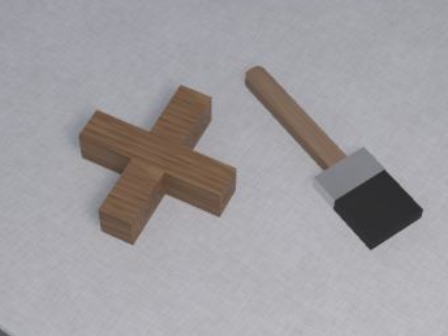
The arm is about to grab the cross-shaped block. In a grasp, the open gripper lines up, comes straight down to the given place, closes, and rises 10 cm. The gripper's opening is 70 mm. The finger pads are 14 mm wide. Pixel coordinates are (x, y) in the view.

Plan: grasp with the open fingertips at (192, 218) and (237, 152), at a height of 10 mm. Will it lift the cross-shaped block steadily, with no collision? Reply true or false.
true
